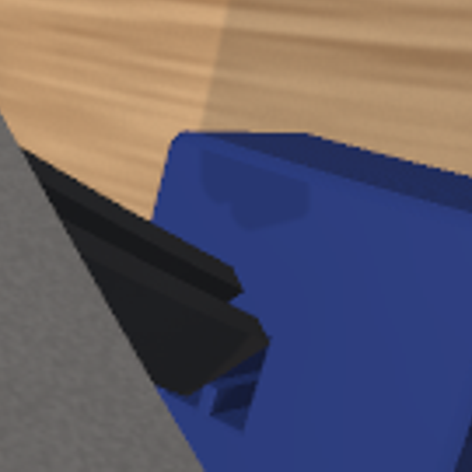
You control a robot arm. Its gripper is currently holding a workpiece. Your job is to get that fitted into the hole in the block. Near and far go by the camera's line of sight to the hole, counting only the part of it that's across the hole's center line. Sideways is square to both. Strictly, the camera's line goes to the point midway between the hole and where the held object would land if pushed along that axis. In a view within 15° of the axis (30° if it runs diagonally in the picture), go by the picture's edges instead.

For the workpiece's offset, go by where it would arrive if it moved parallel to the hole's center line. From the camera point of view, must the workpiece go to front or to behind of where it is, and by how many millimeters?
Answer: To behind, 9.4 mm
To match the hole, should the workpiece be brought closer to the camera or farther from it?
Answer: Farther
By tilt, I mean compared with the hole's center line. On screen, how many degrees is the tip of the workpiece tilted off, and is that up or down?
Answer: 18°, down
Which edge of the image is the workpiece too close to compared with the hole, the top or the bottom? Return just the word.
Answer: top
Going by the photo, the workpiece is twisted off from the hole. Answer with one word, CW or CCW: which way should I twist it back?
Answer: CCW
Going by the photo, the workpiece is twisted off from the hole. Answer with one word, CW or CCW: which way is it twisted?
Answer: CW
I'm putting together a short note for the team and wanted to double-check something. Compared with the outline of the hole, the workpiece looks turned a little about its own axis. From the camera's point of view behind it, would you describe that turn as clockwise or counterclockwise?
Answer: Clockwise
